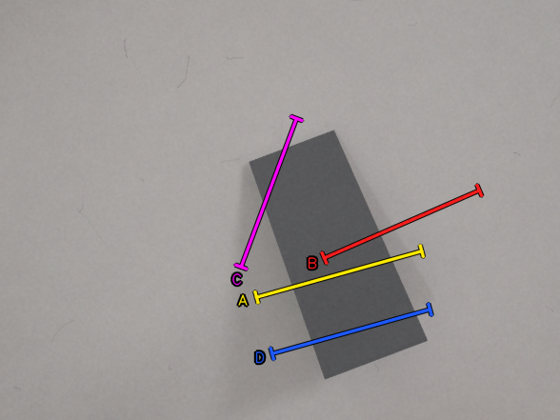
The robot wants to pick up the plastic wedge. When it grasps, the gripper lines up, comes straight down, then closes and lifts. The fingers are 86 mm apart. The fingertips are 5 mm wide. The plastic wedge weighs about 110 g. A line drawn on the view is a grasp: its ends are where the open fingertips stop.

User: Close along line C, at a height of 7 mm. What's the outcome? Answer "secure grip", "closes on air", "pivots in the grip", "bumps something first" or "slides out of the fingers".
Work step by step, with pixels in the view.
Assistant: Open fingertips: (241, 266) and (296, 118)
Way in: clear.
The fingers overlap it by 6 mm from their tips.
They meet a corner or a slope.
That's too steep for friction to hold.
Answer: slides out of the fingers
